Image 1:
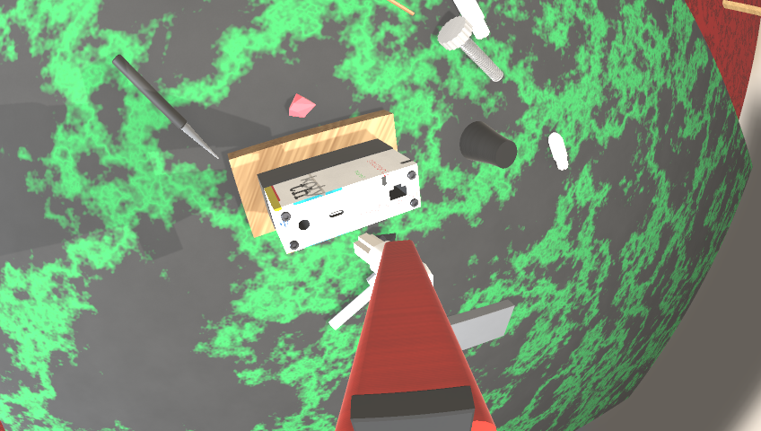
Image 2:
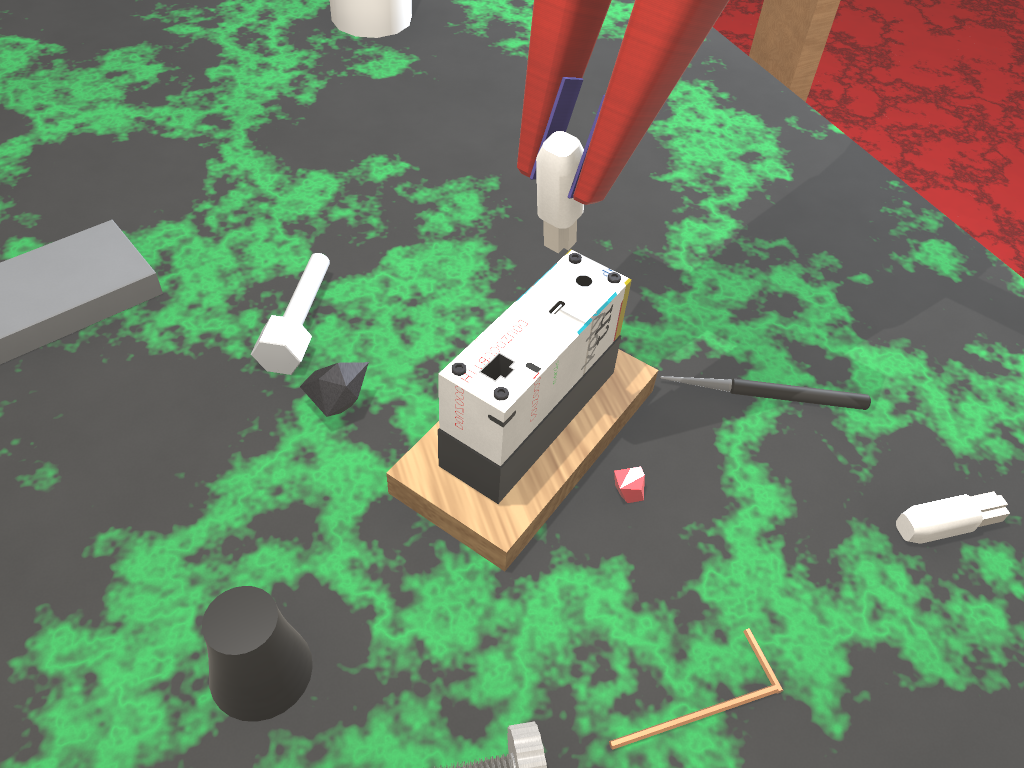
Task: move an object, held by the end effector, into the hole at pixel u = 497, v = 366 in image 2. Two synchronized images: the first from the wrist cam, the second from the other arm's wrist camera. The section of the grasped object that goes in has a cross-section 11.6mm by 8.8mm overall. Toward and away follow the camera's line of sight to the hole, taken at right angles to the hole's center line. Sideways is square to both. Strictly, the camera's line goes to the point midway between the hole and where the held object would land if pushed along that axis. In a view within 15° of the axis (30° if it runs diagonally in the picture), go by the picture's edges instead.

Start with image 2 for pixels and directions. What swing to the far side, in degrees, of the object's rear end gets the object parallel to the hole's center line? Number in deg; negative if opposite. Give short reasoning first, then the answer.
Tip at [560, 240]
30 mm back along its center line: [560, 182]
If it were straight, that would be at [568, 172]
The difference has a component of 8.8 px to the near side
At about 1.74 px/mm, that's 8.8 / 1.74 = 5.1 mm
Its rear end leans asin(5.1 / 30) = 10° that way, so its tip points to the far side
Final answer: 10

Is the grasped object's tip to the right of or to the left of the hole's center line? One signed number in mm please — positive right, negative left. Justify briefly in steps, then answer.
Tip at [560, 240], hole at [497, 366]
Gap along the axis ≈ 35.6 mm
Pushed straight in, it lands at [552, 308]
Its miss has a component of 49.3 px right
Scale that way ≈ 2.57 px/mm
Offset = 49.3 / 2.57 = 19.2 mm
Final answer: 19.2

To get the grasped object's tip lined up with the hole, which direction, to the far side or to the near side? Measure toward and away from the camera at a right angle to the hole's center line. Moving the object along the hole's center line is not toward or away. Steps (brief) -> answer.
Image 2: tip at [560, 240], hole at [497, 366]
Image 1: tip at [363, 243], hole at [398, 192]
Let g be the gap along the axis, d the offset away from image 2's camera, and s the offset to the right in image 2
s ≈ 19.2 mm
In image 2 it looks 48.3 mm out along the axis: 0.67 g + 0.74 d - 0.03 s = 48.3
In image 1 it looks 31.2 mm across the axis (down is positive): 0.99 d - 0.13 s = 31.2
Solving: g = 35.4 mm, d = 34.0 mm
Final answer: Near side

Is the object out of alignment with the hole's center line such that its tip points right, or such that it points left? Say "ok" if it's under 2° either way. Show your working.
Tip at [560, 240]
30 mm back along its center line: [560, 182]
If it were straight, that would be at [568, 172]
The difference has a component of 6.8 px left
At about 2.91 px/mm, that's 6.8 / 2.91 = 2.3 mm
Its rear end leans asin(2.3 / 30) = 4° that way, so its tip points right
Final answer: Right

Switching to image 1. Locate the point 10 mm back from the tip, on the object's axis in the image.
[374, 251]

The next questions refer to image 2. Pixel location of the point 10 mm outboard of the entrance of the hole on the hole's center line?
[498, 348]

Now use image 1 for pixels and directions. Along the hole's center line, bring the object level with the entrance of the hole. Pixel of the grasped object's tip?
[339, 214]
